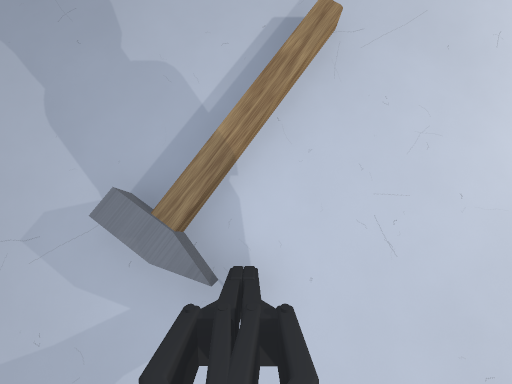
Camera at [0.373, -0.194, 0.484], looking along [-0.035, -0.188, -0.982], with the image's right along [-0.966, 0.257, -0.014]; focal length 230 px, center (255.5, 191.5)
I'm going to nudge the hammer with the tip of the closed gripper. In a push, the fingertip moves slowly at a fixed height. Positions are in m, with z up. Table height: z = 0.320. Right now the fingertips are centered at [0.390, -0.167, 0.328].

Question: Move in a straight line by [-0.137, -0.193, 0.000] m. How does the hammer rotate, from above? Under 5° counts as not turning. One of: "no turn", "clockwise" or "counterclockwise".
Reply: no turn
